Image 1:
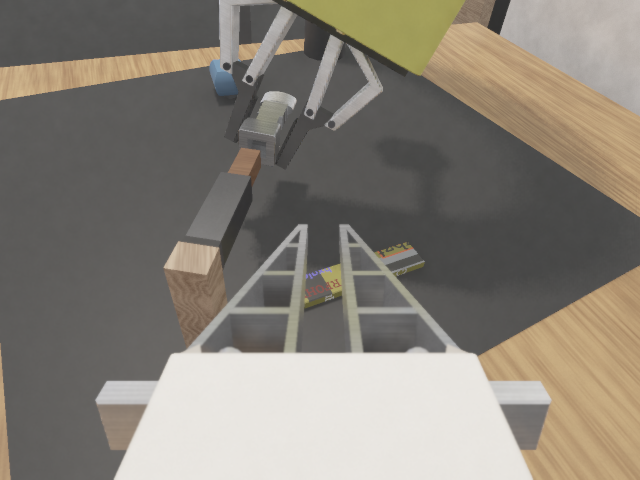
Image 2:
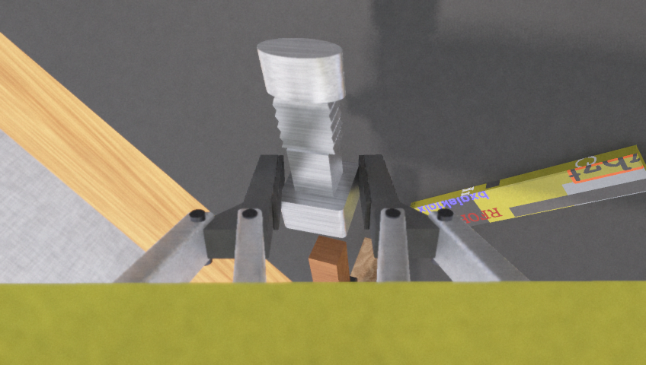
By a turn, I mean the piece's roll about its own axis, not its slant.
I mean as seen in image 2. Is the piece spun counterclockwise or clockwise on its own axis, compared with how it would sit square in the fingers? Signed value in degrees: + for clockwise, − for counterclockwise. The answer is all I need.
17
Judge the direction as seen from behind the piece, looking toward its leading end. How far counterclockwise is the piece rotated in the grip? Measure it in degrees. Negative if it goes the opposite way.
-17
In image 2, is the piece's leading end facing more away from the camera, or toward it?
away
